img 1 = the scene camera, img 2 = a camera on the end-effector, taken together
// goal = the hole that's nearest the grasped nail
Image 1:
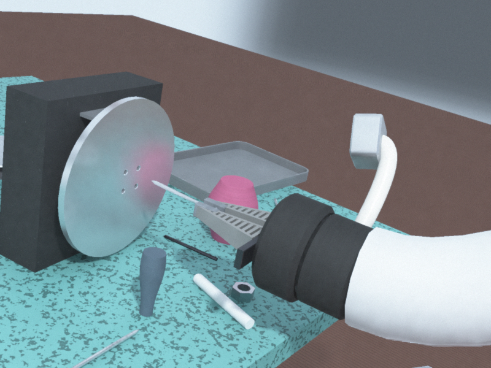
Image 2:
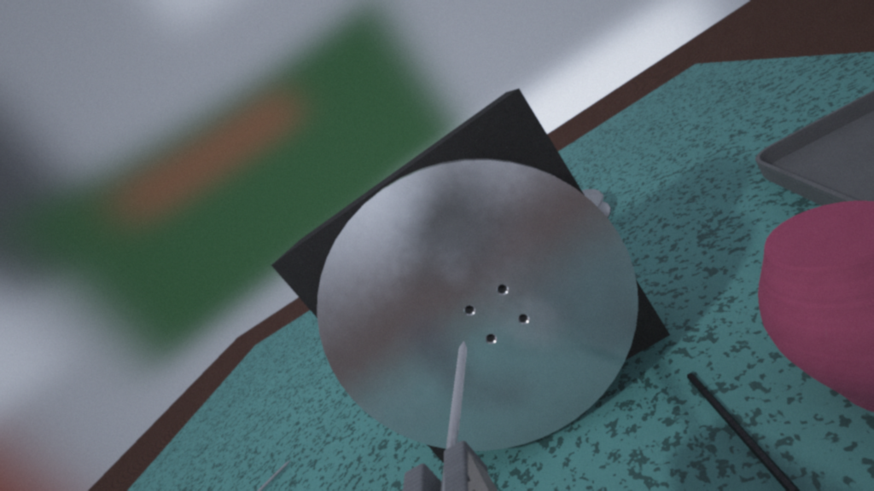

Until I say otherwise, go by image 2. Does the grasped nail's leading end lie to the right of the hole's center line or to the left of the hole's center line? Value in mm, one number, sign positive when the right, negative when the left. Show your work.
Tip at [463, 341], hole at [469, 310]
Gap along the axis ≈ 31.9 mm
Pushed straight in, it lands at [461, 307]
Its miss has a component of 7.9 px to the left
Scale that way ≈ 2.07 px/mm
Offset = 7.9 / 2.07 = 3.8 mm
Answer: -3.8

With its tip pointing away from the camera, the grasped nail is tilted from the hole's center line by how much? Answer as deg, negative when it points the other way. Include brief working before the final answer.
If it were straight, the grasped nail would be seen about 30° from end-on
It's seen about 34° from end-on
Its back end leans 34 - 30 = 4° further from the camera, so its tip points nearer to the camera
Answer: -4

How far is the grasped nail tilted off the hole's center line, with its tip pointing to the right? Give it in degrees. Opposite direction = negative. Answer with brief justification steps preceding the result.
Tip at [463, 341]
50 mm back along its center line: [453, 435]
If it were straight, that would be at [469, 427]
The difference has a component of 17.7 px to the left
At about 3.29 px/mm, that's 17.7 / 3.29 = 5.4 mm
Its back end leans asin(5.4 / 50) = 6° that way, so its tip points to the right
Answer: 6
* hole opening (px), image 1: [125, 172]
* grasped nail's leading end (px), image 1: [151, 180]
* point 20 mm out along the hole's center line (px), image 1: [142, 179]
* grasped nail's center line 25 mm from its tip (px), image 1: [171, 190]
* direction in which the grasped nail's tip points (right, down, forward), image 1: [-0.79, -0.35, 0.51]
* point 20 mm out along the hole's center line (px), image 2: [471, 330]
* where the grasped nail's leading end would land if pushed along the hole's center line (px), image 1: [124, 169]

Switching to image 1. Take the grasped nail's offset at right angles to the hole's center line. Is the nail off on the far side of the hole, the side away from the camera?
No

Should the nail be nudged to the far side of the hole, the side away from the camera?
Yes
